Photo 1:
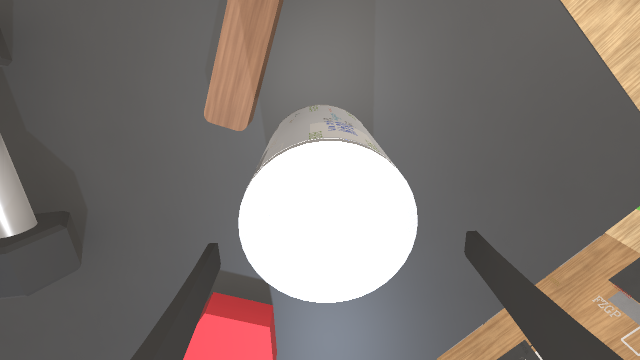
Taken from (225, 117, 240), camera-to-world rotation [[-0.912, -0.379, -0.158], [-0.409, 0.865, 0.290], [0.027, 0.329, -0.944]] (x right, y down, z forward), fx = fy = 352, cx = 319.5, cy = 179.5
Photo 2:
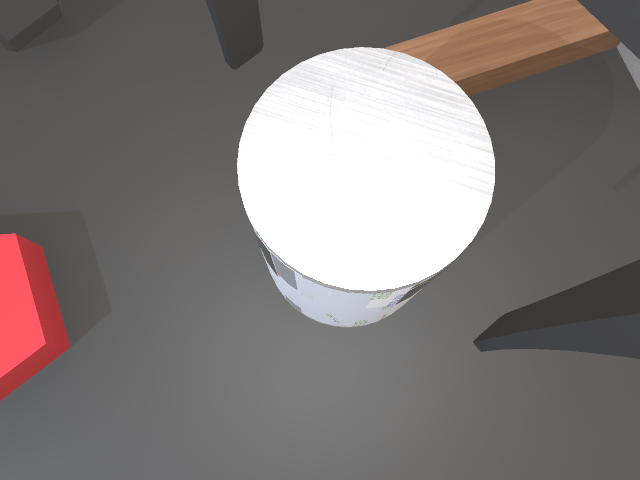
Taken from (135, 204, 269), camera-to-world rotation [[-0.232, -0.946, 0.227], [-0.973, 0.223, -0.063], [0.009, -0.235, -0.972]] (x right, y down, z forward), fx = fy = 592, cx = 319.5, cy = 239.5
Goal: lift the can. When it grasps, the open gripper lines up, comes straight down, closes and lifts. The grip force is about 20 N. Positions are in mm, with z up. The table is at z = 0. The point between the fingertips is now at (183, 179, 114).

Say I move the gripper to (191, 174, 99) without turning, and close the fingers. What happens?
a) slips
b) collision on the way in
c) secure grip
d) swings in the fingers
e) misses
c
